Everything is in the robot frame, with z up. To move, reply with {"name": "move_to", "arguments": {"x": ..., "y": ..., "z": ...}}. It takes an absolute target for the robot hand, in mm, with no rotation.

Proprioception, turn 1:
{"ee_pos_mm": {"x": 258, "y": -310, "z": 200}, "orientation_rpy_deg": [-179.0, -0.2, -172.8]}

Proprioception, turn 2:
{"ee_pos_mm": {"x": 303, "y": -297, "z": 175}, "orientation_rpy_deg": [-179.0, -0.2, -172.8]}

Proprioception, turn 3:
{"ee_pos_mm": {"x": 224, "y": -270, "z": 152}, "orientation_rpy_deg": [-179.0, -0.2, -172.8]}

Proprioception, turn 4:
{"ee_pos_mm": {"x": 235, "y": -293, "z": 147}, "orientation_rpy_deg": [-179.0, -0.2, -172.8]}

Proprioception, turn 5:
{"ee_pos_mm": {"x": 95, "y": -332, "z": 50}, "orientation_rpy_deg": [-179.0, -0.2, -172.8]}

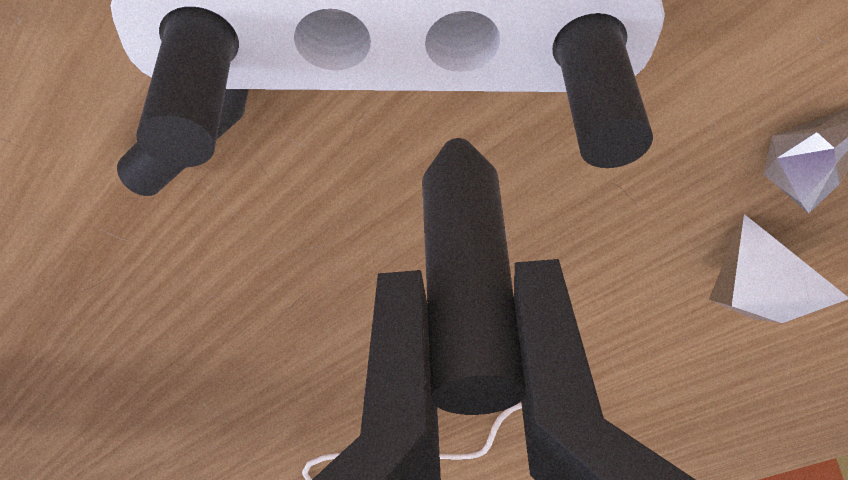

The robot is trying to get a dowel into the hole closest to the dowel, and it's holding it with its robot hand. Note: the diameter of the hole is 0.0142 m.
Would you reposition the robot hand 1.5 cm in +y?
{"name": "move_to", "arguments": {"x": 95, "y": -317, "z": 50}}

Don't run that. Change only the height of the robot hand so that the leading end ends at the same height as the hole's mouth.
{"name": "move_to", "arguments": {"x": 95, "y": -332, "z": 23}}
